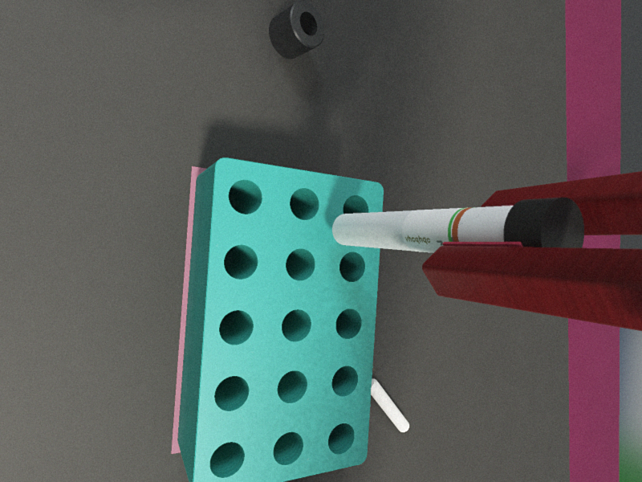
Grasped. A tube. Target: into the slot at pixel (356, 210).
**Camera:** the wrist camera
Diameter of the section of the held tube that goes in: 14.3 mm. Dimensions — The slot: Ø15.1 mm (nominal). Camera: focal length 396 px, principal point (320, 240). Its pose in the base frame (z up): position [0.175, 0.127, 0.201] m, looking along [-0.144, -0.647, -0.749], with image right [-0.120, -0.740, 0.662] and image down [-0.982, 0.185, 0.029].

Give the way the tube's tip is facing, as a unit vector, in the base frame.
[-0.04, -0.23, -0.97]
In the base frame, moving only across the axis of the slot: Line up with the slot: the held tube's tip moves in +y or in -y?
-y
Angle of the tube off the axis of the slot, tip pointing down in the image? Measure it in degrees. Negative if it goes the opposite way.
-1.4
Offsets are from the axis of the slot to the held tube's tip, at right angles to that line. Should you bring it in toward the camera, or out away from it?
Out away from it
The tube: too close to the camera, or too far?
Too close
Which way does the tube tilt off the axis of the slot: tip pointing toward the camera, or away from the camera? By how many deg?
0.6° toward
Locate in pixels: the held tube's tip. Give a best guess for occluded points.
(344, 229)
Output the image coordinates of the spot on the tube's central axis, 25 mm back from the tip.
(376, 230)
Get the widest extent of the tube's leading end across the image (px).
28
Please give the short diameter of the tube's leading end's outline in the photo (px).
24
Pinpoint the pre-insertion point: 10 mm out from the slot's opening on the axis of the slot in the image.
(367, 209)
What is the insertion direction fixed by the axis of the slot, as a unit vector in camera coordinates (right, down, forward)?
[-0.45, -0.01, 0.89]
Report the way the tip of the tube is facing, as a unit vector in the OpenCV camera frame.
[-0.47, -0.04, 0.88]
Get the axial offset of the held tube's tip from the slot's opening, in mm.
10.9
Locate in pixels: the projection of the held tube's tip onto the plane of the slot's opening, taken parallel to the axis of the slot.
(333, 229)
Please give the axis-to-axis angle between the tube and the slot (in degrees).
1.5
